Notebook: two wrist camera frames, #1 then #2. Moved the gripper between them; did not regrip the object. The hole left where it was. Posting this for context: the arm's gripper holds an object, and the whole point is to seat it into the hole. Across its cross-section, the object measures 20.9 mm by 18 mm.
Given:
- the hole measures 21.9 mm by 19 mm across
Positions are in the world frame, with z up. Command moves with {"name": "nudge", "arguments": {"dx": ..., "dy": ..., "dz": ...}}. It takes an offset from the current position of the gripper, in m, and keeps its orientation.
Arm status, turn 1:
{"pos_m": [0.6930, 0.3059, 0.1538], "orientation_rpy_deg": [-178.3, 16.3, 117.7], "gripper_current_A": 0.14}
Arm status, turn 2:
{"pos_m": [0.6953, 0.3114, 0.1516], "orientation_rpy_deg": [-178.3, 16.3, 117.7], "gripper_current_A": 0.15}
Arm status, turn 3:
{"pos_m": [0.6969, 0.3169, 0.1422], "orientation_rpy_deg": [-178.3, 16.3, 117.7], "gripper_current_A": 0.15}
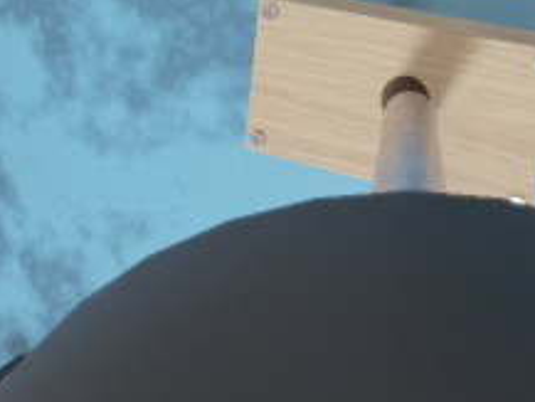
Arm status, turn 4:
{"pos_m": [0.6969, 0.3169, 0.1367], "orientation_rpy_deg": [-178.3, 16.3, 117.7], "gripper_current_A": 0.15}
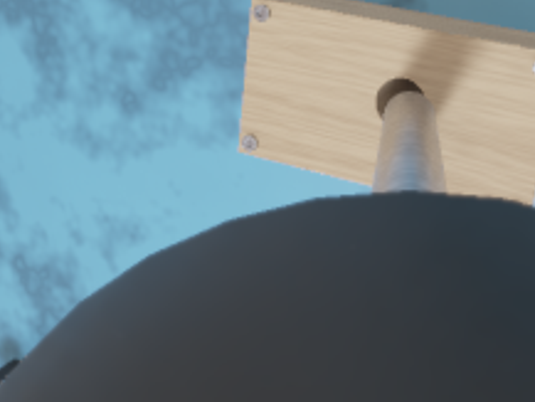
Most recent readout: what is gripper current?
0.15 A
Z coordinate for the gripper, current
0.1367 m
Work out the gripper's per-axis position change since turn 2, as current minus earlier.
[0.0016, 0.0055, -0.0149]
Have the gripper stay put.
{"name": "nudge", "arguments": {"dx": 0.0000, "dy": 0.0000, "dz": 0.0000}}
